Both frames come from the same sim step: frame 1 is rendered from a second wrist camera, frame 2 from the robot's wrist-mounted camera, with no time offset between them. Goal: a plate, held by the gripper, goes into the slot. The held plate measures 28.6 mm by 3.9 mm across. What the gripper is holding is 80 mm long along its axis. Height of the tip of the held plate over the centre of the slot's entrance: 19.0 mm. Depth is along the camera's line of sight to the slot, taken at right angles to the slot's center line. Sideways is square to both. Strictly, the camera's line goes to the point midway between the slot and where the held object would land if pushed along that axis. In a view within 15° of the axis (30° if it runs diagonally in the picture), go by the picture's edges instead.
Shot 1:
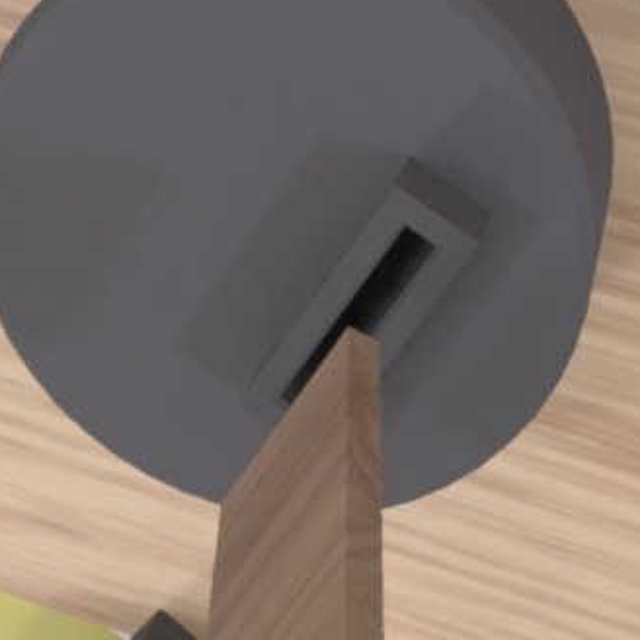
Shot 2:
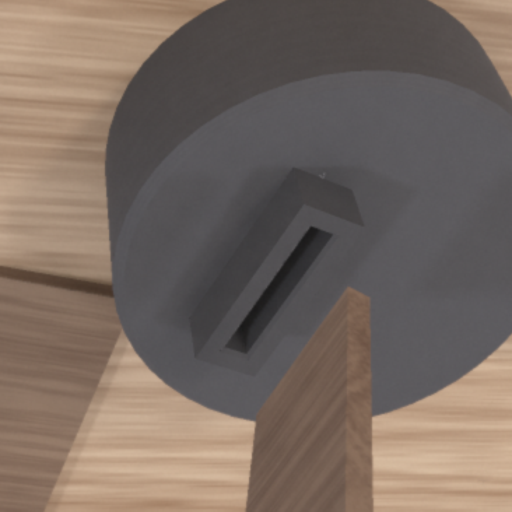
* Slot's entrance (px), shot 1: (355, 326)
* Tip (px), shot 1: (298, 424)
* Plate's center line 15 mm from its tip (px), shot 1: (293, 511)
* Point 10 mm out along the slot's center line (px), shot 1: (337, 362)
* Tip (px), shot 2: (311, 356)
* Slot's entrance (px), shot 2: (278, 294)
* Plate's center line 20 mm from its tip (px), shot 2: (307, 443)
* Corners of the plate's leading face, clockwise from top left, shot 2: (348, 285), (369, 296), (277, 423), (256, 413)
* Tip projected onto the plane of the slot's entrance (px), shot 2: (292, 276)
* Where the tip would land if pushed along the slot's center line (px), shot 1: (335, 350)
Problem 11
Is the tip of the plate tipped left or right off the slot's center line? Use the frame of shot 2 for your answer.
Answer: Right
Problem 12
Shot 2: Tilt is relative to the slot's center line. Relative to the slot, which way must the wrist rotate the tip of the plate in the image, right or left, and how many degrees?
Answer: Left, 10 degrees
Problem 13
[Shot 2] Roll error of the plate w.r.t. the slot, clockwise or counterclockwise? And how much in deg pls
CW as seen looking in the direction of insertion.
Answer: 1° counterclockwise
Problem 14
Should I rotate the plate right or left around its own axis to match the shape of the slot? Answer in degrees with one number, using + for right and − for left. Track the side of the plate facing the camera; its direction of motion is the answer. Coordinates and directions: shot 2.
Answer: 1
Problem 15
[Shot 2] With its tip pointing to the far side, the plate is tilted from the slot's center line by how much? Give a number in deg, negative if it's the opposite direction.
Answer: 10
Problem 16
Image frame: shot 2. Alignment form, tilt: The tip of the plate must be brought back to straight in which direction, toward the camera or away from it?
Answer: The tip must be brought back 10° toward the camera.
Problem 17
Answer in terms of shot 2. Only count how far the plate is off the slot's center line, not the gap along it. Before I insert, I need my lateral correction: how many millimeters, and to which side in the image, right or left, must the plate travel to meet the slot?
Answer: 3 mm, left
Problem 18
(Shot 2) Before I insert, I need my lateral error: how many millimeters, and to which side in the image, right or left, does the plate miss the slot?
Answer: 3 mm, right
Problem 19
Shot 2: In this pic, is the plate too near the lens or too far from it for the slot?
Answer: Too near
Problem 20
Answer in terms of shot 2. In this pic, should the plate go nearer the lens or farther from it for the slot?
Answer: Farther
